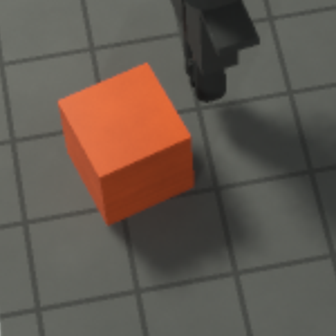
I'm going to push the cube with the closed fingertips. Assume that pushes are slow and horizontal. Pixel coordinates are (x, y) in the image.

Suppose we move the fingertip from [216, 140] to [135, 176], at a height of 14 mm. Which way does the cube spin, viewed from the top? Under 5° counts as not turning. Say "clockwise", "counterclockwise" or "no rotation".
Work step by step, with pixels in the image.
In the image, it goes mostly left.
The center of mass is at [127, 144]. Projected to the push's height, it's at [128, 155].
The push's line passes below the center of mass.
Pushing left, below the center of mass, turns it clockwise.
Answer: clockwise
